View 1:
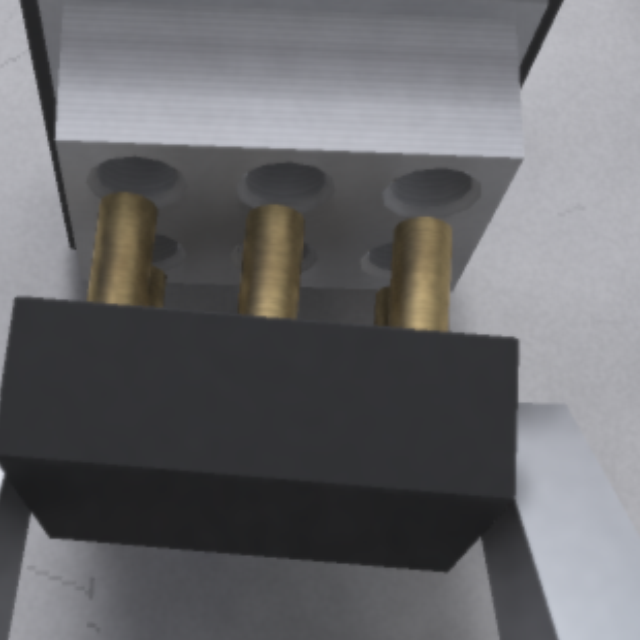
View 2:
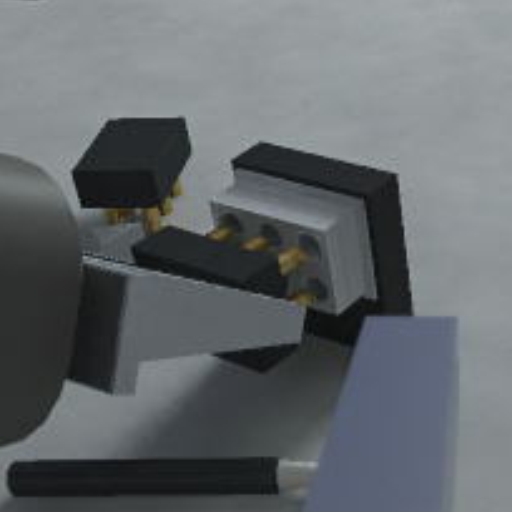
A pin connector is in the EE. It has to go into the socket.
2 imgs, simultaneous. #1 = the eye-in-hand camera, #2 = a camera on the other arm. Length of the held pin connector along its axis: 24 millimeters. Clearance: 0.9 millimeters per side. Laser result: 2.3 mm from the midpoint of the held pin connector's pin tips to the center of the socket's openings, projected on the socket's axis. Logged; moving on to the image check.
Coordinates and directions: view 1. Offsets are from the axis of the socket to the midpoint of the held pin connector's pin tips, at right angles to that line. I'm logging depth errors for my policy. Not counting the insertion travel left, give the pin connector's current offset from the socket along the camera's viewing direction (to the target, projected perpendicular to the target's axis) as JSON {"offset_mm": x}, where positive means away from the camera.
{"offset_mm": 0.8}

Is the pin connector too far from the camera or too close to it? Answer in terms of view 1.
Too far from the camera, by 0.8 mm.

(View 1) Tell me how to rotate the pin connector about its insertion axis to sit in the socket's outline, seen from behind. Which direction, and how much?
Clockwise, 2.7 degrees

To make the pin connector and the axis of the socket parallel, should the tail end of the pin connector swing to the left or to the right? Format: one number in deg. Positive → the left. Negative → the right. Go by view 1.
-4.5

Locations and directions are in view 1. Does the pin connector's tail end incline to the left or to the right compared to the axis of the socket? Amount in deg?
4.5 deg left

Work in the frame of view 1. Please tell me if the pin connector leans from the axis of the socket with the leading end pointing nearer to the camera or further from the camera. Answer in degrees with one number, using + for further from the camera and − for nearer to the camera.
0.4

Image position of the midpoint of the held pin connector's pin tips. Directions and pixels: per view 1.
(273, 254)

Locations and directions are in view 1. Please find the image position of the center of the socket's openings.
(279, 225)

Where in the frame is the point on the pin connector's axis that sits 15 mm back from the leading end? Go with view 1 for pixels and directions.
(258, 417)

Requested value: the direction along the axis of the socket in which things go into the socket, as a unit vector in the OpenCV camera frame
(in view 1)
[0.01, -0.97, 0.26]

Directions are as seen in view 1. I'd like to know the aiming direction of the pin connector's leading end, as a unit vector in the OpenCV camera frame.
[0.09, -0.96, 0.26]

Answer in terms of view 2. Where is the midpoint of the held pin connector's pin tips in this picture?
(266, 264)

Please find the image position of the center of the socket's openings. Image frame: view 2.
(273, 257)

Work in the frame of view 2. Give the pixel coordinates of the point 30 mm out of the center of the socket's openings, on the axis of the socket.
(191, 317)

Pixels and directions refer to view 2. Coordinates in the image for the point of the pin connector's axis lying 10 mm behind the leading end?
(237, 283)

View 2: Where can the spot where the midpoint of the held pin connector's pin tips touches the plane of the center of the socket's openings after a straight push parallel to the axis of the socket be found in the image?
(272, 260)

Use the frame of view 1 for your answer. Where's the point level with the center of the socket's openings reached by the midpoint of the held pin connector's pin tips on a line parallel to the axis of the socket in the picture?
(273, 230)
